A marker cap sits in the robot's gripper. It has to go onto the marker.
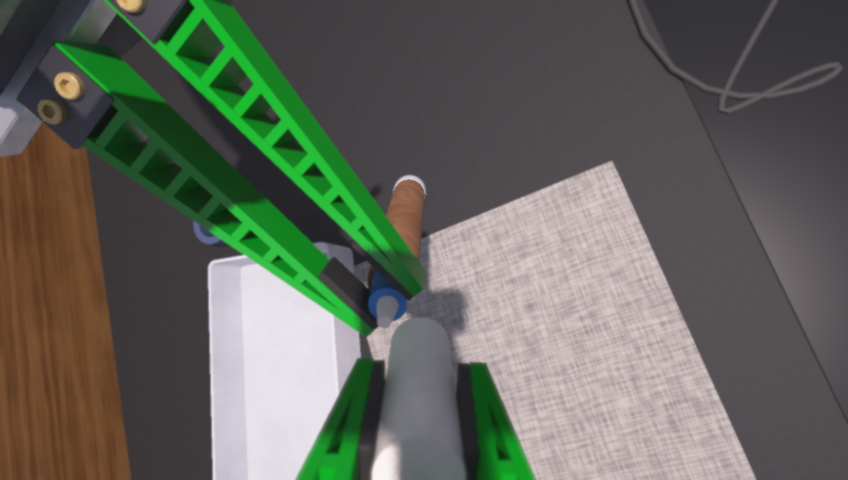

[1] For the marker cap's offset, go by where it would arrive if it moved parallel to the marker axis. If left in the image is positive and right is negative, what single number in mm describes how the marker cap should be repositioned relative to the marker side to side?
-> +9 mm
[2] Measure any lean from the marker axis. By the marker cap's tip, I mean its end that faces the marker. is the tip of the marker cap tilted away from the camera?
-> yes
